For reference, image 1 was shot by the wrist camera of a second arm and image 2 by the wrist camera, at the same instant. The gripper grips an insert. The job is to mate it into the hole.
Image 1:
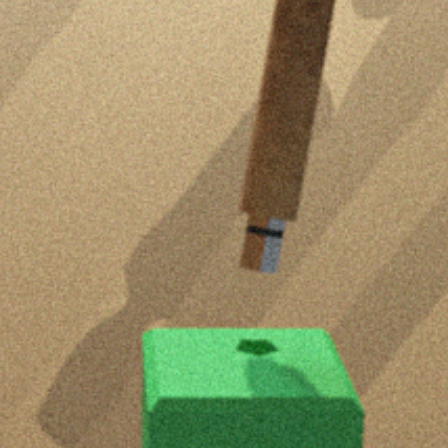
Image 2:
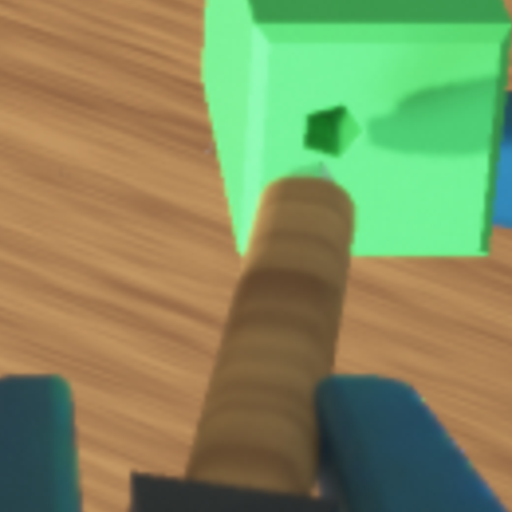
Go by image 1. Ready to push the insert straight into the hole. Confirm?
No. Tilt the insert's rear end 8 degrees left and 15 degrees towards the camera, pivoting on its tip. Move the insert 2.3 mm towards the camera. Then guide it straight in.
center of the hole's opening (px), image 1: x=256, y=347
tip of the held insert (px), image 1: x=256, y=270
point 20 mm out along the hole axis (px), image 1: x=264, y=142
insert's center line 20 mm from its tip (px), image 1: x=294, y=63
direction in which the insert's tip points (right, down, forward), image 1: [-0.17, 0.98, 0.05]
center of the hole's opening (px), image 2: x=332, y=131
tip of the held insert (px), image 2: x=313, y=185
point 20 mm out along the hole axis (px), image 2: x=383, y=301
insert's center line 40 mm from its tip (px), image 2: x=249, y=480
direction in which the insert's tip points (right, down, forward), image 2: [0.23, -0.20, 0.95]
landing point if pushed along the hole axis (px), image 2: x=298, y=131
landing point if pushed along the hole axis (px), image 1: x=254, y=337
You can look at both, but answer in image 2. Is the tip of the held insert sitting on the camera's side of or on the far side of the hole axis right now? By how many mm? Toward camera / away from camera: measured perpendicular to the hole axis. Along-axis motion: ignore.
camera's side, 0.7 mm
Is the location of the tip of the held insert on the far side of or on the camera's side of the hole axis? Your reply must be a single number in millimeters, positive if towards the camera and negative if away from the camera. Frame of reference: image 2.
+0.7
